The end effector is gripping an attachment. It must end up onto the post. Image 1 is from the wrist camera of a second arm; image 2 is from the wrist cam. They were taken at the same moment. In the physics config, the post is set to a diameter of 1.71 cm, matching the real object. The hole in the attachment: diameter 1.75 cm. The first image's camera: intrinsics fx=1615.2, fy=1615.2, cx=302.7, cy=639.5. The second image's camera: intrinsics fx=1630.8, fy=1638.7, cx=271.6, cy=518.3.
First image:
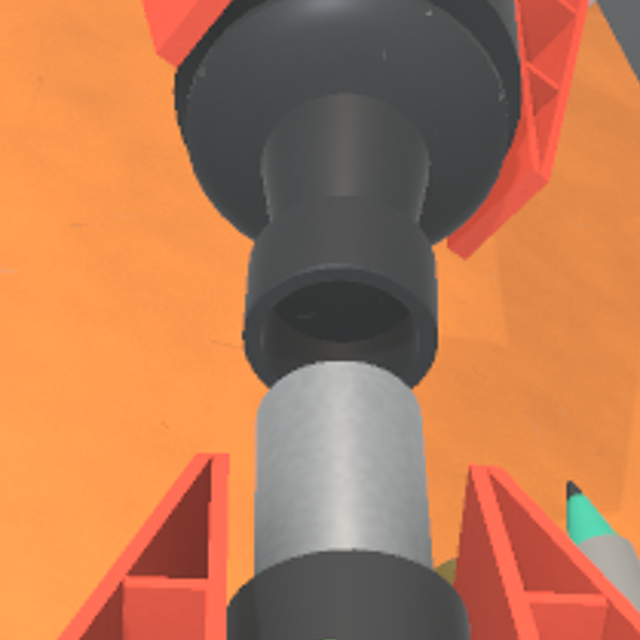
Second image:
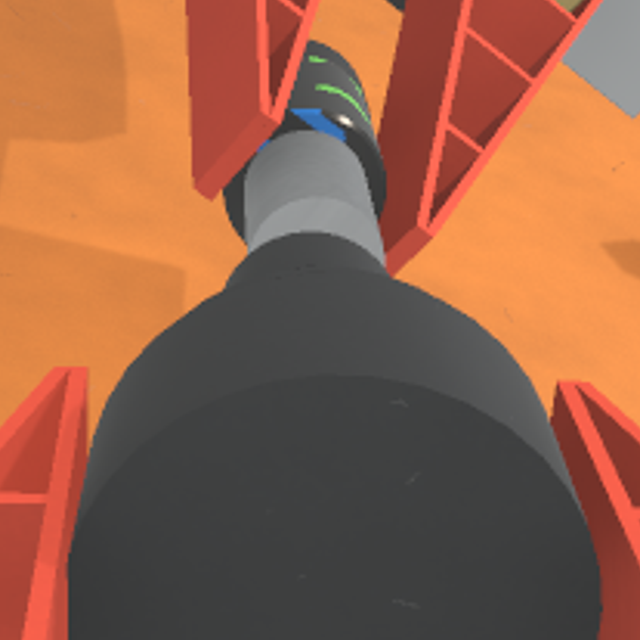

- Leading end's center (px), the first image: (340, 343)
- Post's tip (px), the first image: (338, 423)
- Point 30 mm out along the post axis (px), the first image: (333, 239)
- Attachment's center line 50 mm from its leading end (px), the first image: (348, 80)
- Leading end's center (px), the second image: (309, 319)
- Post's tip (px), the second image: (316, 263)
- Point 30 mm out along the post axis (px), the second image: (332, 365)
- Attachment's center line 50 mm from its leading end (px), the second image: (324, 524)
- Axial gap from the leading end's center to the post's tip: 15 mm
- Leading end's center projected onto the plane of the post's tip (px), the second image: (302, 272)
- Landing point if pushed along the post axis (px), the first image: (343, 437)
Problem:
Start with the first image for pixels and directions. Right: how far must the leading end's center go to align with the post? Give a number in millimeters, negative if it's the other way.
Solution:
0
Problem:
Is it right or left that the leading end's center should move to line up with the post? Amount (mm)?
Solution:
0 mm
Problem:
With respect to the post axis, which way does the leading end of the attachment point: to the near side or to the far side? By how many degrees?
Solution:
Far side, 0.3°
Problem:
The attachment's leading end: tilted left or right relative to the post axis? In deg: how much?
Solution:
Left, 2.4°
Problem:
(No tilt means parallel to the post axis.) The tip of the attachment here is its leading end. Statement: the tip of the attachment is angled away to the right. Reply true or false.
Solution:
false
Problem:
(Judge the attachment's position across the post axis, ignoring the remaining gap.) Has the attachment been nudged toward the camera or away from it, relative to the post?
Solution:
Away from it
